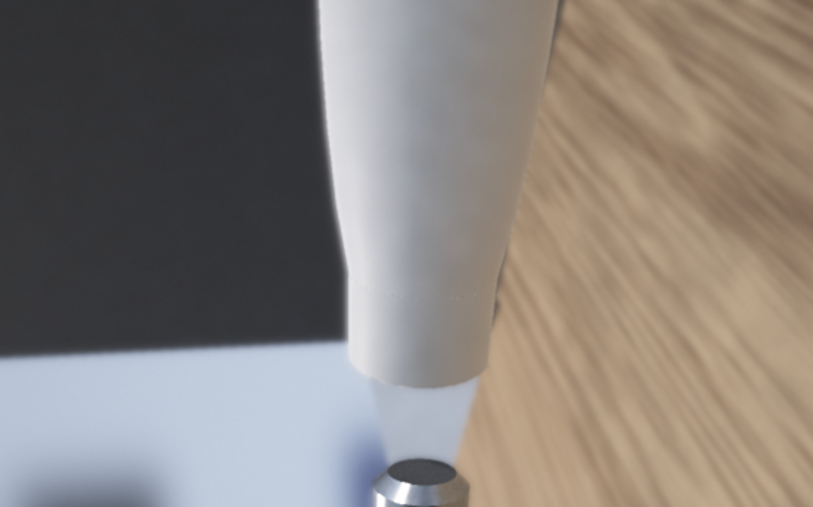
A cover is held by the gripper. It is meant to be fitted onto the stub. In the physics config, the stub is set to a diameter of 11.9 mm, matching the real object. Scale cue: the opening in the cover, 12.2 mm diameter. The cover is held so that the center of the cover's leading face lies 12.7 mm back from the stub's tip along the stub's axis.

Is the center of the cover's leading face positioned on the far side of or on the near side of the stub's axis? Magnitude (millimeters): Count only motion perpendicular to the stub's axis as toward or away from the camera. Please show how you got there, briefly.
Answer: Leading end at (418, 357), stub at (422, 471)
Gap along the axis ≈ 12.7 mm
Pushed straight on, it lands at (415, 453)
Its miss has a component of 17.1 px to the far side
Scale that way ≈ 3.1 px/mm
Offset = 17.1 / 3.1 = 5.5 mm
Answer: Far side, 5.5 mm

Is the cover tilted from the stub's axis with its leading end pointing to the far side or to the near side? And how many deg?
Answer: Far side, 11°

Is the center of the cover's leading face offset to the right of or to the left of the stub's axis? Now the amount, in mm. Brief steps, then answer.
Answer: Leading end at (418, 357), stub at (422, 471)
Gap along the axis ≈ 12.7 mm
Pushed straight on, it lands at (415, 453)
Its miss has a component of 7.4 px left
Scale that way ≈ 8.03 px/mm
Offset = 7.4 / 8.03 = 0.9 mm
Answer: Left, 0.9 mm

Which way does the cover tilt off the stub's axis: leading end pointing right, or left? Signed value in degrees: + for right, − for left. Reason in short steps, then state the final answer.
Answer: Leading end at (418, 357)
30 mm back along its center line: (433, 84)
If it were straight, that would be at (428, 84)
The difference has a component of 5.6 px right
At about 9.68 px/mm, that's 5.6 / 9.68 = 0.6 mm
Its back end leans asin(0.6 / 30) = 1° that way, so its leading end points left
Answer: -1

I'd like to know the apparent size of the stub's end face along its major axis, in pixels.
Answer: 69 px

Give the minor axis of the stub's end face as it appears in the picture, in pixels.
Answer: 28 px
